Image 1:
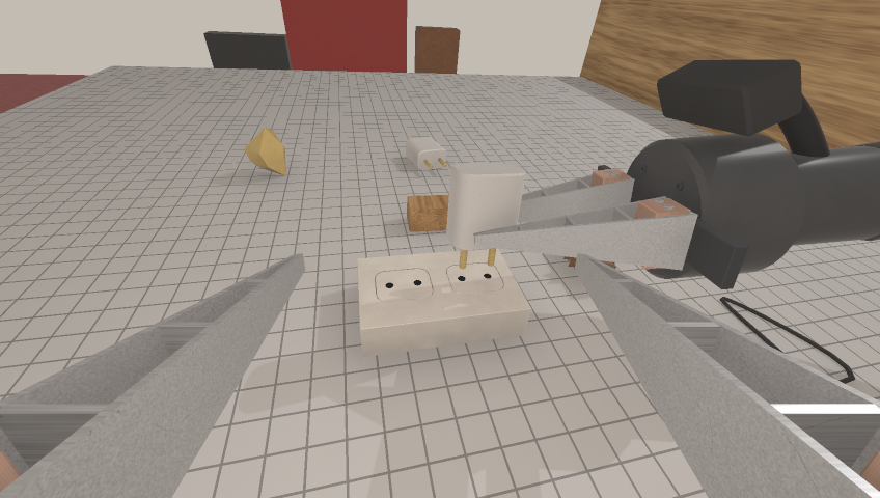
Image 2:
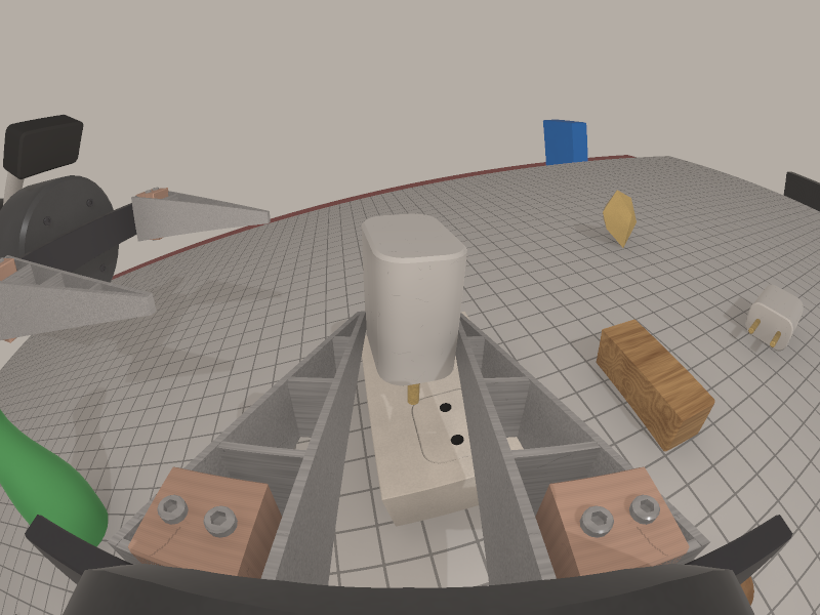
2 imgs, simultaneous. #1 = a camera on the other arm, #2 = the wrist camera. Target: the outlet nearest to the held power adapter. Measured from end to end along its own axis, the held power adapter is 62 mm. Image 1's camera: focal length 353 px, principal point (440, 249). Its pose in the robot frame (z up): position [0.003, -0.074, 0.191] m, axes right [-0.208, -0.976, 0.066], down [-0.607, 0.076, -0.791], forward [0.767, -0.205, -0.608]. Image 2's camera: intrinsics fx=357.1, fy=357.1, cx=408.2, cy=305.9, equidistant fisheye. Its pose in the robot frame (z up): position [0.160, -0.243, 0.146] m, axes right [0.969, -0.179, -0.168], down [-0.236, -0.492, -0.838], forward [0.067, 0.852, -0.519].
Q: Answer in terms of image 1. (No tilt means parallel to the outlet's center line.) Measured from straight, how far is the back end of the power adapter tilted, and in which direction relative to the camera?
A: 11°, away from the camera
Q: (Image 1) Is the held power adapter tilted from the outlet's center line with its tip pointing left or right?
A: right
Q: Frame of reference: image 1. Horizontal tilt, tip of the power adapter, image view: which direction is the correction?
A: Left
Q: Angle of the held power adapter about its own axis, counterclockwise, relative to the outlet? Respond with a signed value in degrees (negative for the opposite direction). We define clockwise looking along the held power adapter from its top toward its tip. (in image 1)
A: 4
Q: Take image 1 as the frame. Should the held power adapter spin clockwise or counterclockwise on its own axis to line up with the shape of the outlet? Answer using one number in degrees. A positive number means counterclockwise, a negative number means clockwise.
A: -4
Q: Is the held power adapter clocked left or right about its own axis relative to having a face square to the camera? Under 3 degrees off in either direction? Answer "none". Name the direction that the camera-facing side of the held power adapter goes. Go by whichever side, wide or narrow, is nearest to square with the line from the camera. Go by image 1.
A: right
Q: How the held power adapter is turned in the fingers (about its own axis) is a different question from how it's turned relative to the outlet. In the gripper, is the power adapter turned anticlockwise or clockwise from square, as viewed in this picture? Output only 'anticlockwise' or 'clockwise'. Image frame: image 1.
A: anticlockwise
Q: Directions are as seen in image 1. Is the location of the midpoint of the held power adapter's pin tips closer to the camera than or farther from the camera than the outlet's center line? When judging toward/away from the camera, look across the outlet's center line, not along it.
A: closer
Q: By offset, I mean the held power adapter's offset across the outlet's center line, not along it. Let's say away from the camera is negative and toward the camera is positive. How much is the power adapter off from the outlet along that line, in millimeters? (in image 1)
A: +15.5 mm
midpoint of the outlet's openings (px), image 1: (474, 277)
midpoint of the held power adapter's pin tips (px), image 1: (476, 266)
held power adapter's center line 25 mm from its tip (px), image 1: (481, 229)
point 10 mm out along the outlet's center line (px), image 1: (476, 266)
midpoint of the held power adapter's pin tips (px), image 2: (406, 384)
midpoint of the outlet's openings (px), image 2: (451, 423)
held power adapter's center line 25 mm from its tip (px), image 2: (407, 332)
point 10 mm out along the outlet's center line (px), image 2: (449, 407)
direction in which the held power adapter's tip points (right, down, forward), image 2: [-0.02, 0.85, 0.52]
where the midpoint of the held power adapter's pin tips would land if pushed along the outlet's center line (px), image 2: (415, 421)
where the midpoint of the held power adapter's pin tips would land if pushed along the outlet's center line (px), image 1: (472, 292)
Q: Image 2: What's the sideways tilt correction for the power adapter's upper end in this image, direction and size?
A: Left, 11°
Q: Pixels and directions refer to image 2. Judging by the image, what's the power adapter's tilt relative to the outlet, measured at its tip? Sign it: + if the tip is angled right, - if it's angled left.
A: -11°
